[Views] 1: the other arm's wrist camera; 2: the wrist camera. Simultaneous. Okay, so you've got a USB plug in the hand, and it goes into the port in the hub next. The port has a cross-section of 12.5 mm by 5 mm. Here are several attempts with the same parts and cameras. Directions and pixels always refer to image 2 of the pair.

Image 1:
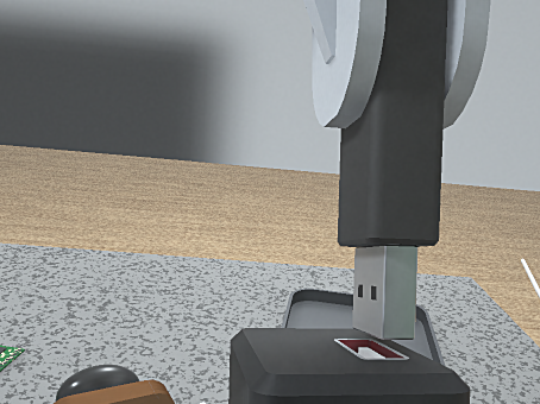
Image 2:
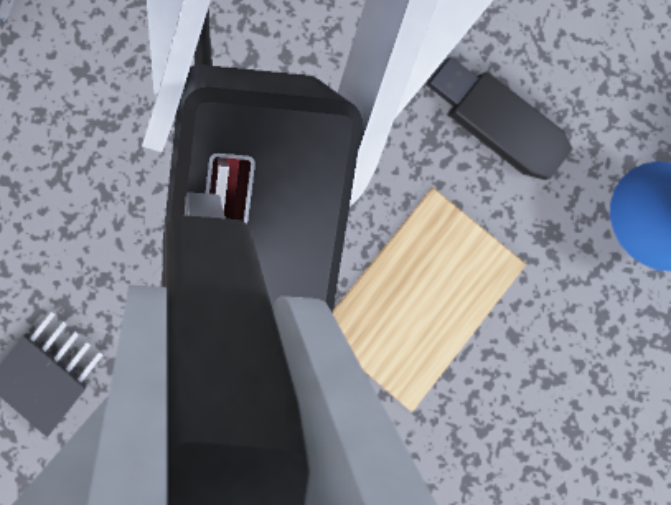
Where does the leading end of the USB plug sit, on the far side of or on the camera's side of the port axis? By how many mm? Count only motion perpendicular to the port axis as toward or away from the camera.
Far side, 3.3 mm

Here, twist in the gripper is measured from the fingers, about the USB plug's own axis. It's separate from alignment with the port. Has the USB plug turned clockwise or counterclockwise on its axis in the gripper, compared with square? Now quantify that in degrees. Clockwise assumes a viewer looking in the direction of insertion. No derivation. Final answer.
Clockwise, 1°

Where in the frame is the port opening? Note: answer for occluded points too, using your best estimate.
[226, 203]

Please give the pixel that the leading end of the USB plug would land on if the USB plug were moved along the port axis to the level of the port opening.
[198, 232]

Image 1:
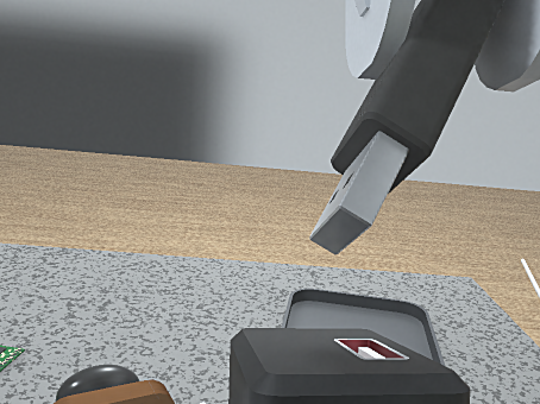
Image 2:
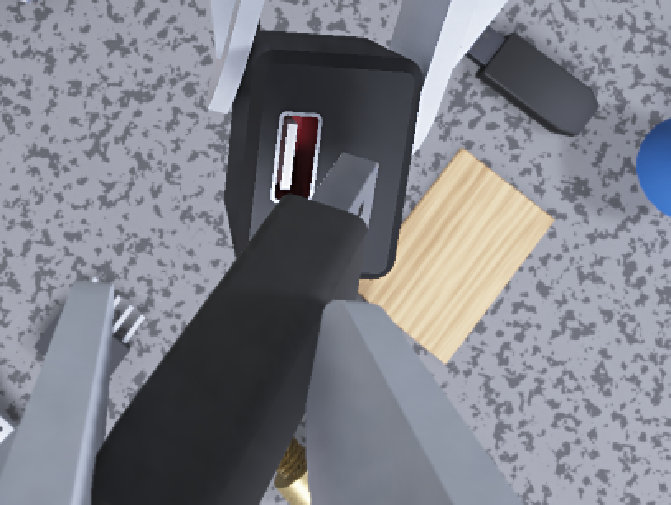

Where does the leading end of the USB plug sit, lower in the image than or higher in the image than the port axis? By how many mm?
Lower, 0.4 mm

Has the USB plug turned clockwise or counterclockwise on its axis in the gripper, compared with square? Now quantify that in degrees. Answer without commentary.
Counterclockwise, 5°

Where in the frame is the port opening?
[296, 158]

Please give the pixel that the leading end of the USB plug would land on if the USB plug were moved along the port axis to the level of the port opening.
[329, 162]

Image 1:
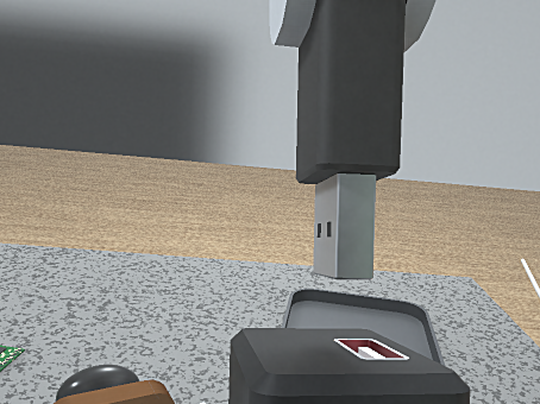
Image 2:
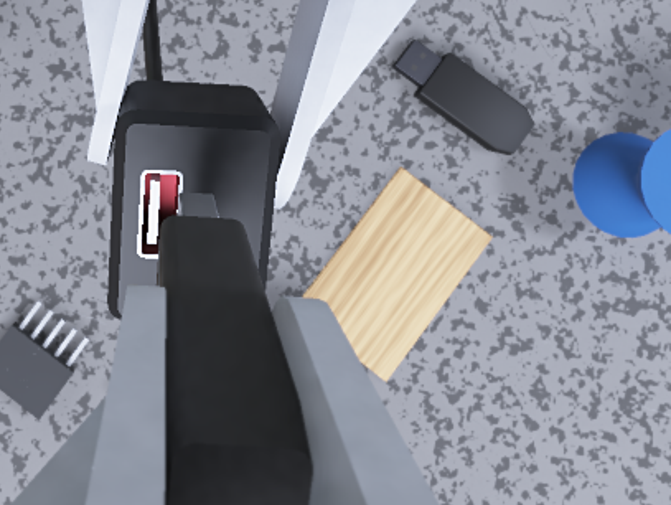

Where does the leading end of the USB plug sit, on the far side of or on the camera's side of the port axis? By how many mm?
Camera's side, 0.4 mm

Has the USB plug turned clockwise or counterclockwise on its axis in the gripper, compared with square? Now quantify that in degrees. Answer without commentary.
0°

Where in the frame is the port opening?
[159, 215]

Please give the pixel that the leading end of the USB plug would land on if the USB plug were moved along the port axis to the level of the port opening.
[190, 210]

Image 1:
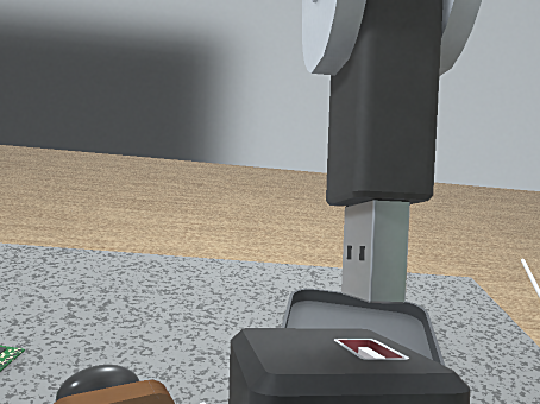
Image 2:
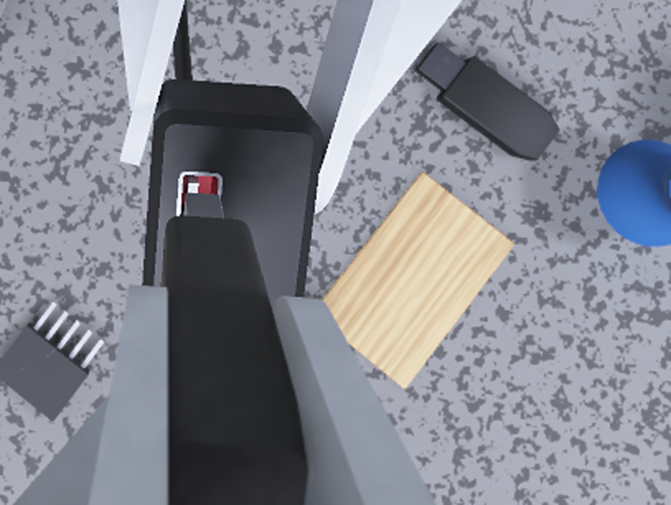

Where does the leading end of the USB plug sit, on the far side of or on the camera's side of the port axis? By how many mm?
0.0 mm

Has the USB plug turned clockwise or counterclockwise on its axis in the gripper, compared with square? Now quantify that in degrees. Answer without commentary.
0°

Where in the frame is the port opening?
[197, 218]

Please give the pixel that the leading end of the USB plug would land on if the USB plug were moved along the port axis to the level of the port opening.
[197, 218]
